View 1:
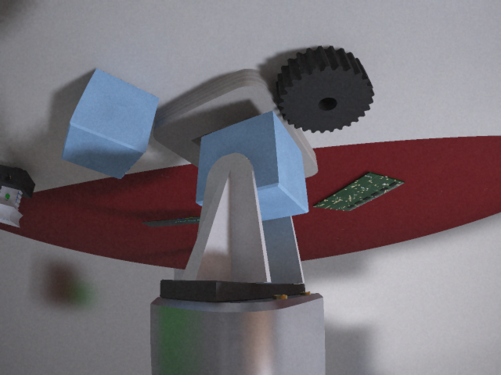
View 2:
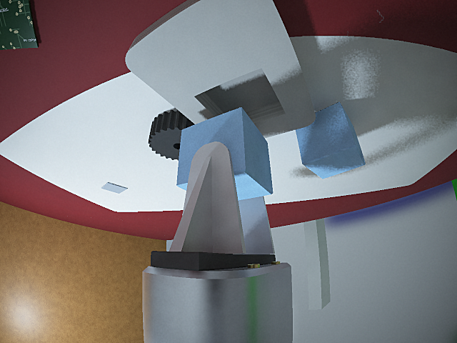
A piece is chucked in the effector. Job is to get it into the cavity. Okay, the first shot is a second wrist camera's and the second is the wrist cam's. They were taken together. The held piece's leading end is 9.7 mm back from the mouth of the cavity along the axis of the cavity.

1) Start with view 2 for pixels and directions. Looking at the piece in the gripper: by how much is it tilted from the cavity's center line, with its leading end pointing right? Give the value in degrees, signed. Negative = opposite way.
0
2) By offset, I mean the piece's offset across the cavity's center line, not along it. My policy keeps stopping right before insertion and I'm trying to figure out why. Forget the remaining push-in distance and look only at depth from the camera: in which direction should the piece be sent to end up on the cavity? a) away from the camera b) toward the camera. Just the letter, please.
b
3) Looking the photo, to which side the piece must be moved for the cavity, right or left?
Right
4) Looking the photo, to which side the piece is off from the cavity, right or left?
Left
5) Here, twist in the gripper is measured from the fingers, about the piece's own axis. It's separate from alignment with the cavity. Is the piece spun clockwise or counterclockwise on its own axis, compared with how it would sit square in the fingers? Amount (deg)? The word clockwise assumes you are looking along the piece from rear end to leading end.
Counterclockwise, 2°
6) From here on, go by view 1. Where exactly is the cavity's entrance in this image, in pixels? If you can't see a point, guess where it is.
(237, 146)
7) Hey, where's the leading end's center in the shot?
(254, 142)
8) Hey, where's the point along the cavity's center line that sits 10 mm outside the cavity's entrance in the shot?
(237, 160)
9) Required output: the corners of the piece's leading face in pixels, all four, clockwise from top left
(204, 136), (271, 110), (299, 150), (241, 166)
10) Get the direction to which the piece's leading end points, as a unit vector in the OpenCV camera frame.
[-0.02, -0.91, 0.41]
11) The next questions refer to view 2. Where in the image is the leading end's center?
(226, 134)
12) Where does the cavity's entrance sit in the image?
(242, 104)
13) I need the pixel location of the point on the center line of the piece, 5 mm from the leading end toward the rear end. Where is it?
(226, 141)
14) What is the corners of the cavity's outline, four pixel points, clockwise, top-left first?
(193, 96), (261, 68), (285, 113), (229, 131)
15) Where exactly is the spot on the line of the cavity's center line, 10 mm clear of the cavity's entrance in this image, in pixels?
(243, 117)
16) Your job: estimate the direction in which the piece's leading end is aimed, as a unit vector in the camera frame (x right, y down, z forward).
[-0.02, -0.91, 0.41]
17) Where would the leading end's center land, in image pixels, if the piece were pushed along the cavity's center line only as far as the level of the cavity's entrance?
(226, 122)
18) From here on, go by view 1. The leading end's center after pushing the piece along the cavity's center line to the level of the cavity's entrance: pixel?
(253, 128)
